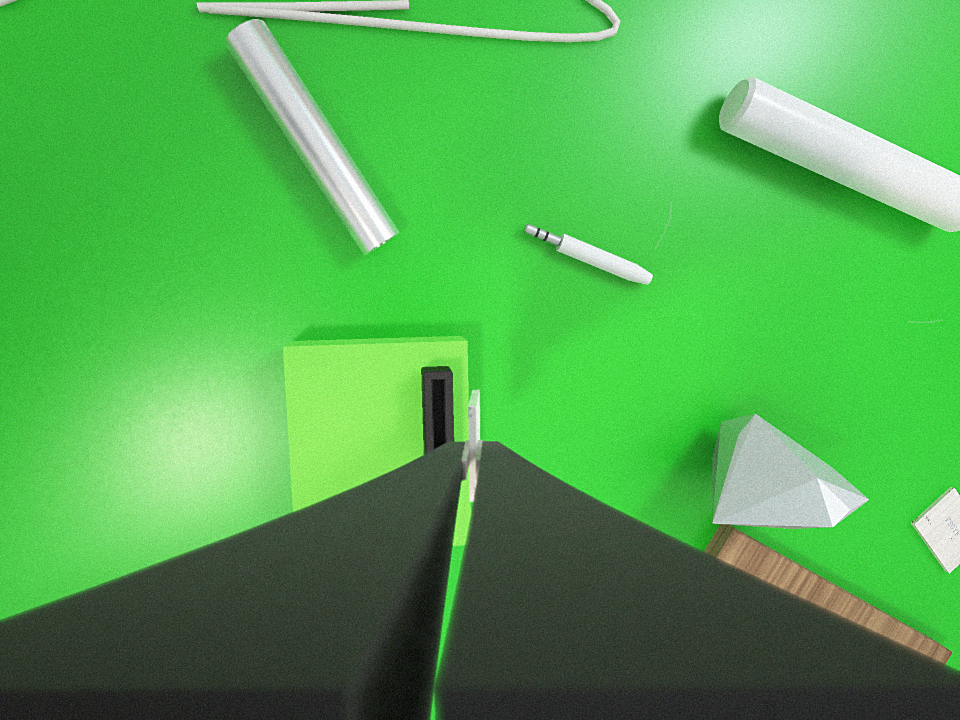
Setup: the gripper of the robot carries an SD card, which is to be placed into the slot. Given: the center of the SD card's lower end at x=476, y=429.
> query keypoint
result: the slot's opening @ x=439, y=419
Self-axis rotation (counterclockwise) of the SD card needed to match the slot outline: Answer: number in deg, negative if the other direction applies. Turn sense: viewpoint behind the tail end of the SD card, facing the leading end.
0
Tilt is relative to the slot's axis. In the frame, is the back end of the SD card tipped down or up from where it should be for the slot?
up
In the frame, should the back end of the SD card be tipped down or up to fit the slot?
down
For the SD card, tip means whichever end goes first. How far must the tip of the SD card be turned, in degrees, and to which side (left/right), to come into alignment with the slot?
10 degrees, left
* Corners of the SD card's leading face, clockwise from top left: x=472, y=389, x=479, y=389, x=480, y=468, x=473, y=468
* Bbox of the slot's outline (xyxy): [432, 379, 445, 458]
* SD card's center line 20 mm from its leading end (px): x=474, y=443
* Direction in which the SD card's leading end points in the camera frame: [0.01, -0.07, 1.00]
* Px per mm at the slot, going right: 3.1
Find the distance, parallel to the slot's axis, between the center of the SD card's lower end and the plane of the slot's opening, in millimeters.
Hard to tell from nearly end-on: probably 1 to 21 mm. A side view would settle it.
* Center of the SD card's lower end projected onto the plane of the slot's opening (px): x=469, y=418
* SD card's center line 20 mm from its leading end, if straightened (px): x=487, y=447
